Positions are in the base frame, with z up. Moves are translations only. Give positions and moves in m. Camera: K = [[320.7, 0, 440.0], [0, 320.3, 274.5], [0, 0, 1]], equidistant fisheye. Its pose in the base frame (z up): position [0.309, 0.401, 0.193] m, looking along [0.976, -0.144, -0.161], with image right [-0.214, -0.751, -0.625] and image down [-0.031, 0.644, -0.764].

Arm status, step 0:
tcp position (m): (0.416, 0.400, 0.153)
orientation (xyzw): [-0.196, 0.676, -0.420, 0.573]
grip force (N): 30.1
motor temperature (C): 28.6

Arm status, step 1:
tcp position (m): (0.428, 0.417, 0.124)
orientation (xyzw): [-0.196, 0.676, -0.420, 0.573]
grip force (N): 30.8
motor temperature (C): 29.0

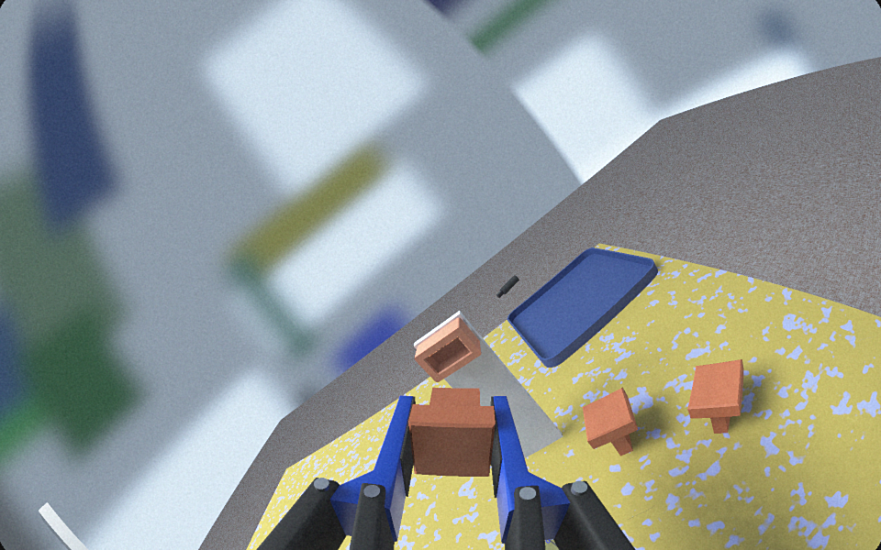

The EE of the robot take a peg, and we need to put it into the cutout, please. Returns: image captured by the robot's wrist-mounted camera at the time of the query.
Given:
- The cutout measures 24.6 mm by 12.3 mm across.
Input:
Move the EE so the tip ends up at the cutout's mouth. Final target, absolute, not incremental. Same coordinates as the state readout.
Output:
(0.472, 0.408, 0.124)
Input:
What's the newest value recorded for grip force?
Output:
30.8 N
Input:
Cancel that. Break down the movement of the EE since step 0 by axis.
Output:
(0.012, 0.017, -0.029)
